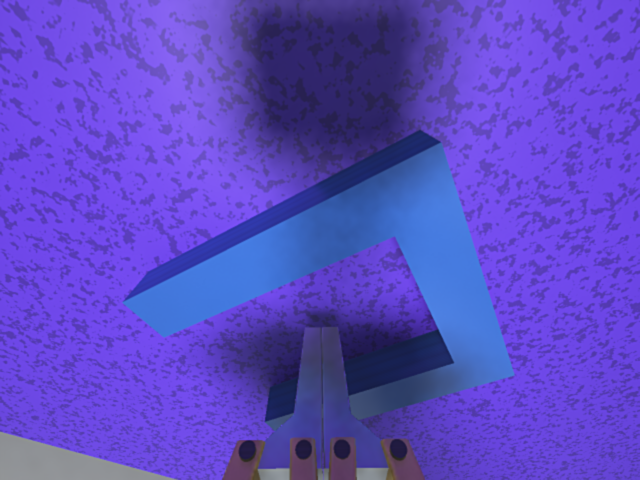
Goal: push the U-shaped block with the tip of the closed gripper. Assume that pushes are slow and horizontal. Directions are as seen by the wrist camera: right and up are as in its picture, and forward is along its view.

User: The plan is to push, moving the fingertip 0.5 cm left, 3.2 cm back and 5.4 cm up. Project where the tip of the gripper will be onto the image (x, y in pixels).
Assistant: (306, 193)

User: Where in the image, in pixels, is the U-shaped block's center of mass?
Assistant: (360, 315)

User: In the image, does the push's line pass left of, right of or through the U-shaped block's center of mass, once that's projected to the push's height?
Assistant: Left of it

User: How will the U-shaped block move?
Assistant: It slides, and turns clockwise by about 15° (seen from above).

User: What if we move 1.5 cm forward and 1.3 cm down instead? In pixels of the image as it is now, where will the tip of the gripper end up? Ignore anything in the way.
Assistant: (321, 353)

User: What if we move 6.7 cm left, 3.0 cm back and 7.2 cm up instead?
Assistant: (104, 133)
